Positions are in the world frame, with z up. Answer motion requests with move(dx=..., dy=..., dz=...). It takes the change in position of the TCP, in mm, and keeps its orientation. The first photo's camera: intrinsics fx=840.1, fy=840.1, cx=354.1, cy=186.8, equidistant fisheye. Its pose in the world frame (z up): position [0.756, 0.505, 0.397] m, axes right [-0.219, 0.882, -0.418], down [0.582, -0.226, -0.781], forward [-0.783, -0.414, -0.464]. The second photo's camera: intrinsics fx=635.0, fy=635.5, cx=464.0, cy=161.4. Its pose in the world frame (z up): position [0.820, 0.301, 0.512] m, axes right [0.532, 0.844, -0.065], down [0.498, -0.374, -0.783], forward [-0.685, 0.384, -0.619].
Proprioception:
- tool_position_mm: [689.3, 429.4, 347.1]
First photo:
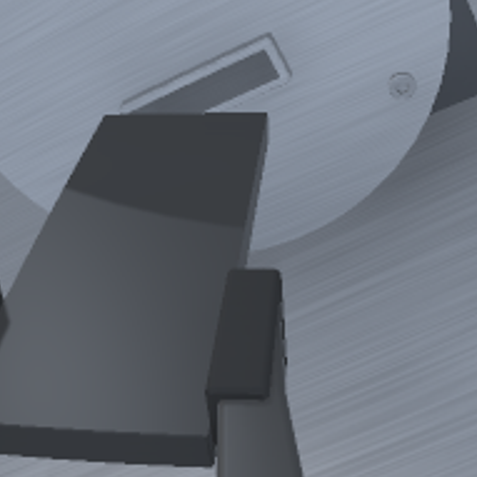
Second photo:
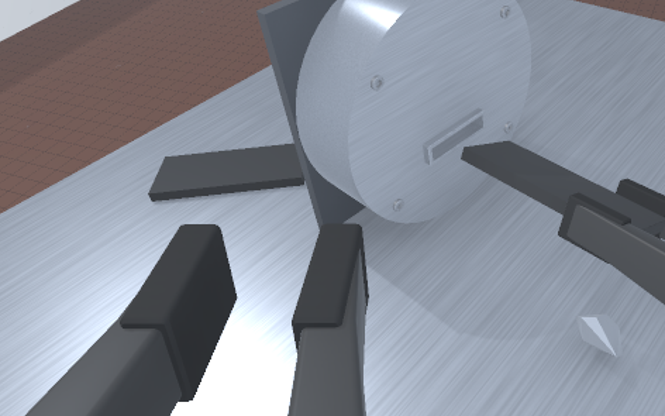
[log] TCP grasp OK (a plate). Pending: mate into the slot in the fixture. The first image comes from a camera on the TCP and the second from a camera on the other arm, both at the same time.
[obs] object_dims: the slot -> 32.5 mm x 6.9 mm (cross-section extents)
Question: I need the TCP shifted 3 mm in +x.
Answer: move(dx=3.0, dy=0.0, dz=0.0)
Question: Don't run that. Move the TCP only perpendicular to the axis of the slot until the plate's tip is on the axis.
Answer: move(dx=0.0, dy=0.0, dz=-1.2)
